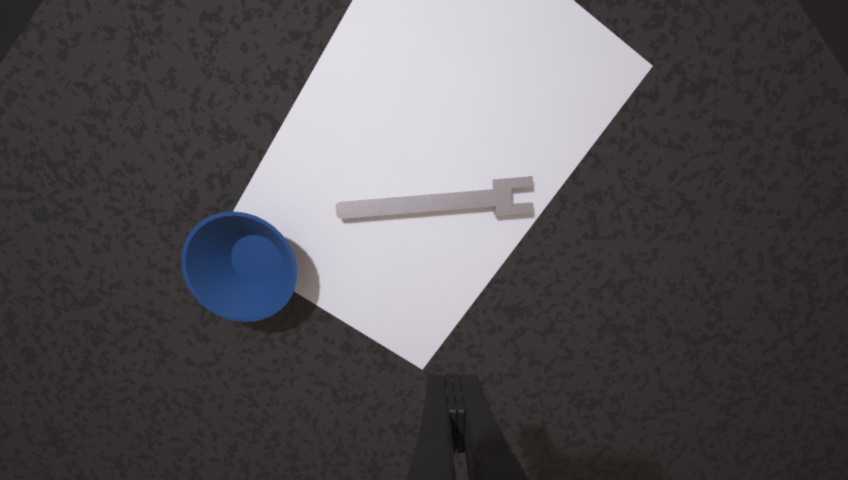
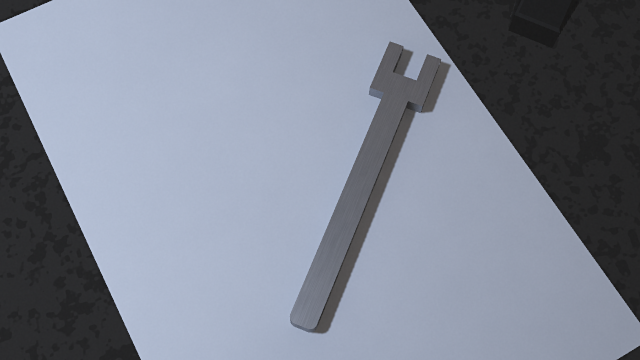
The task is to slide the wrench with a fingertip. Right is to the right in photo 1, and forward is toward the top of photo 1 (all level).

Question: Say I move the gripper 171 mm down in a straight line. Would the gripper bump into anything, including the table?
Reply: No
